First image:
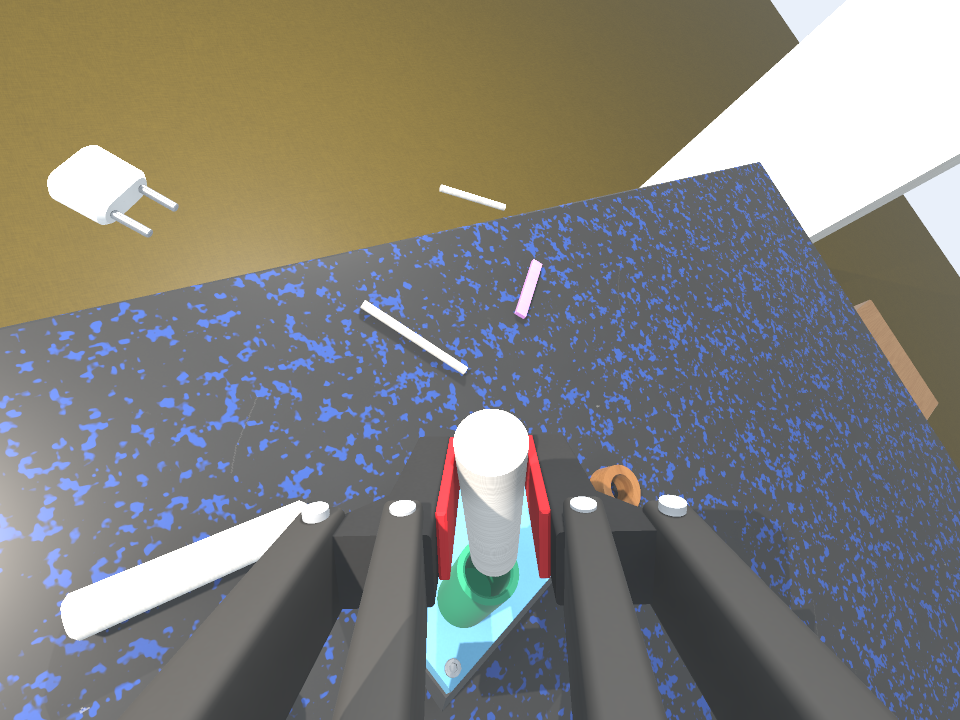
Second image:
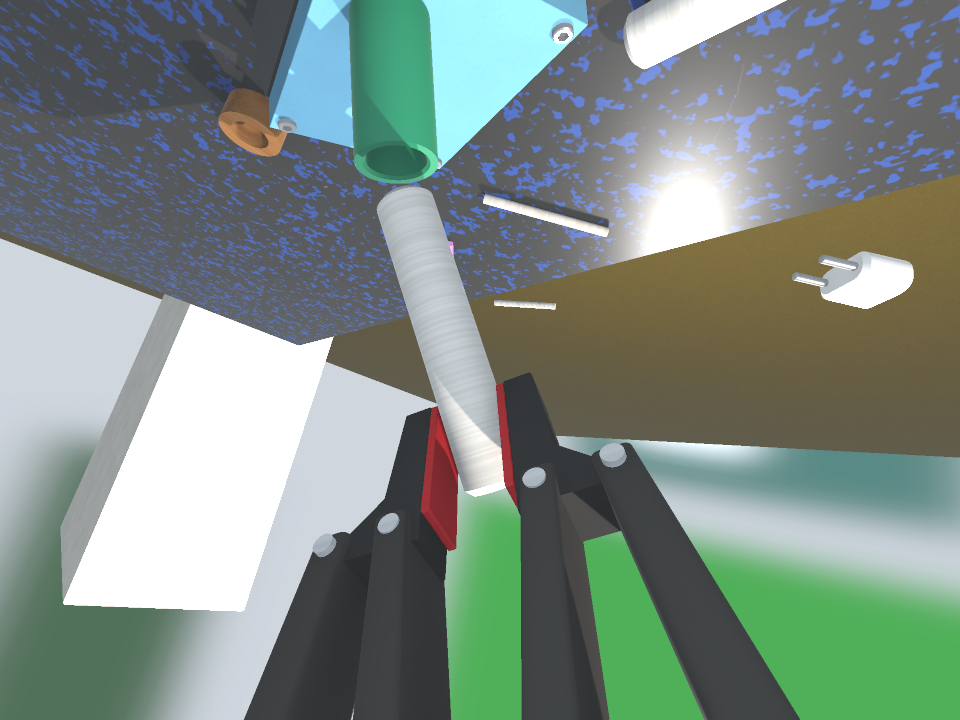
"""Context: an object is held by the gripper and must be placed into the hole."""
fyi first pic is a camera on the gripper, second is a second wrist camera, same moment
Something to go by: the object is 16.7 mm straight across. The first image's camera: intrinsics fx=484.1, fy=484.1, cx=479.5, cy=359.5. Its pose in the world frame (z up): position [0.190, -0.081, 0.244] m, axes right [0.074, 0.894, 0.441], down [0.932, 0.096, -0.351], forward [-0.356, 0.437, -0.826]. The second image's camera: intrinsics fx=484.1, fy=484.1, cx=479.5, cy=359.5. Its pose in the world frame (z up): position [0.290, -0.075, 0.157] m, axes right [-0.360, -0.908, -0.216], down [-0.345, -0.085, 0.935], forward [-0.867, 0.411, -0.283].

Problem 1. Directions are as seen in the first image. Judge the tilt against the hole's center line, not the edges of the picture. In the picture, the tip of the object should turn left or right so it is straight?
left
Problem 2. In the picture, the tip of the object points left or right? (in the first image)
right
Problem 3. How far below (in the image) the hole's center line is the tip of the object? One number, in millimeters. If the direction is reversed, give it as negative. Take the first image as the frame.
-3.6
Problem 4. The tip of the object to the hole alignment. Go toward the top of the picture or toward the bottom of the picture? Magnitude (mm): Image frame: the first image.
down, 3.6 mm
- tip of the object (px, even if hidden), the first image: x=493, y=553
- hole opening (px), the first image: x=488, y=570
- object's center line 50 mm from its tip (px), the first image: x=492, y=499
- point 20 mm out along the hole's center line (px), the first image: x=503, y=554
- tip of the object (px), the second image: x=403, y=198
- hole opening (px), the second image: x=396, y=164
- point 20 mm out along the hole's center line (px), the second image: x=400, y=232
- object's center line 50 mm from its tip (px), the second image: x=455, y=360
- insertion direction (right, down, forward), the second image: [-0.06, -0.99, 0.11]
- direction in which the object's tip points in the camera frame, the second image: [-0.31, -0.94, 0.17]
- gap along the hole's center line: 8.7 mm
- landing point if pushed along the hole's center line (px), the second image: x=401, y=169
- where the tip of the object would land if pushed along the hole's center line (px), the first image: x=488, y=560
